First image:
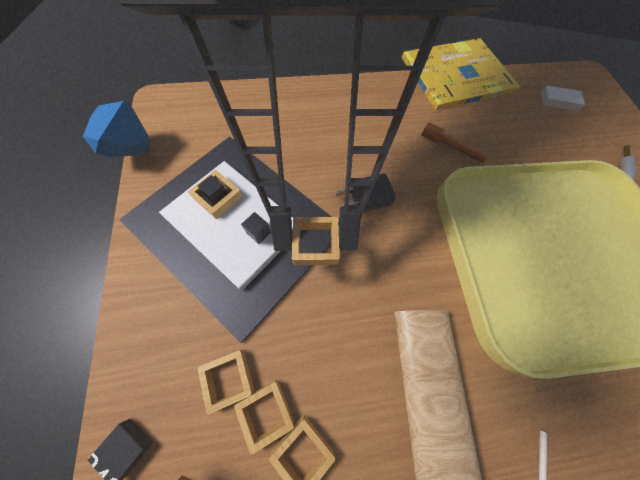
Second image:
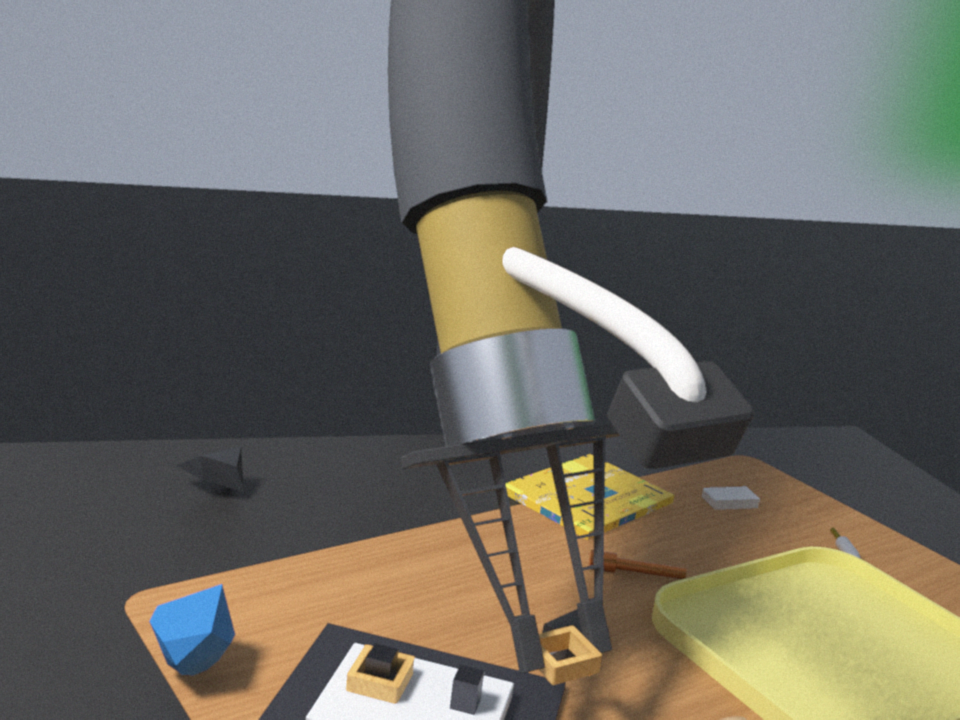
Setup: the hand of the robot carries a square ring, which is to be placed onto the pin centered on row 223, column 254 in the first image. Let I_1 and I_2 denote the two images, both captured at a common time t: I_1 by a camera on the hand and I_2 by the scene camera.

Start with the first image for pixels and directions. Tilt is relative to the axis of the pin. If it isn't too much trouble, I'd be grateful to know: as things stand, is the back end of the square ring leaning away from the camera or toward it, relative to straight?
Away

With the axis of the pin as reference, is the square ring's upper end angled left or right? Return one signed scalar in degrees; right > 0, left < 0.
-2

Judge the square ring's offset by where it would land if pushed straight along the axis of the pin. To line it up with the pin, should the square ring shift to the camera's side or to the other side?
the other side

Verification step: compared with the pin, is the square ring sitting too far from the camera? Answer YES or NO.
NO

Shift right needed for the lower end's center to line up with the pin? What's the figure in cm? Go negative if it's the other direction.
-3.43

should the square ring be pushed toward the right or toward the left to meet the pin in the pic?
toward the left
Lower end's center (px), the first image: (315, 243)
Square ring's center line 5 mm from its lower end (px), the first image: (315, 240)
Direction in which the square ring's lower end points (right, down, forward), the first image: [-0.01, 0.38, 0.92]
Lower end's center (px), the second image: (562, 663)
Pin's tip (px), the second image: (468, 674)
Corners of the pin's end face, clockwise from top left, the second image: (459, 664), (484, 670), (478, 685), (452, 679)
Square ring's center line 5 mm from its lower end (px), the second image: (563, 654)
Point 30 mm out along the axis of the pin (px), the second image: (475, 620)
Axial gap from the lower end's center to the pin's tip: 0.94 cm
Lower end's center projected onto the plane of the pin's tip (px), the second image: (559, 680)
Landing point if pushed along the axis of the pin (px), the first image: (315, 248)
